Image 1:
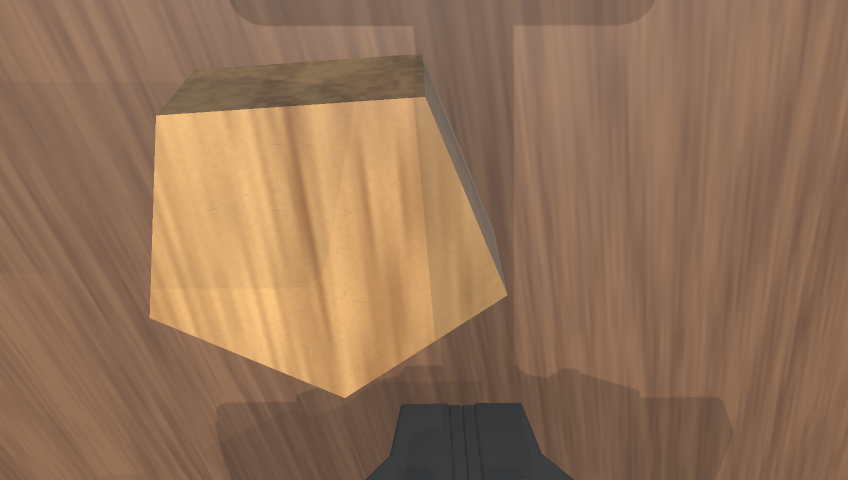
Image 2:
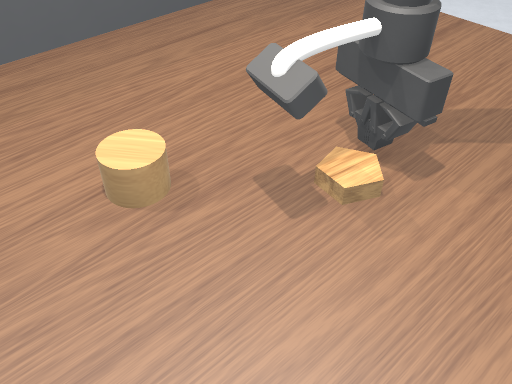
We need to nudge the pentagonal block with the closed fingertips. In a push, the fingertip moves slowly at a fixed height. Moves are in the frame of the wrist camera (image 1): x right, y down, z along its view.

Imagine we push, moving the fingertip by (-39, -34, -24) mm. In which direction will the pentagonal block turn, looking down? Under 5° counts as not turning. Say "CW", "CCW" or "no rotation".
CW
